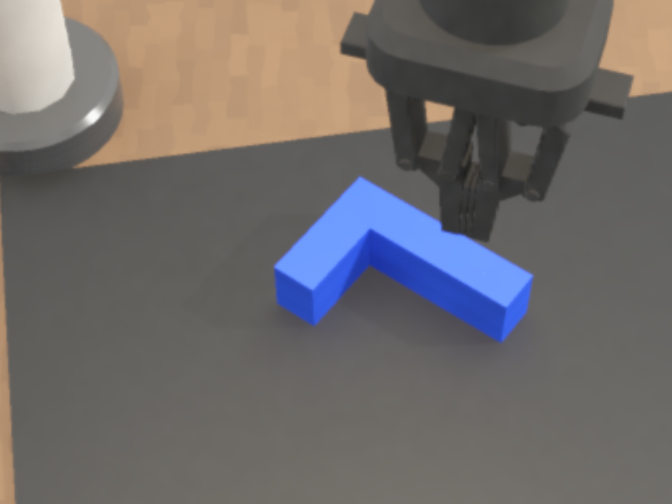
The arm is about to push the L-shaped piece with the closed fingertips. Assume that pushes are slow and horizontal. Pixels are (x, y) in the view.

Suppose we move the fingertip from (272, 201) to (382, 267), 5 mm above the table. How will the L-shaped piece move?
It slides along with almost no turn.
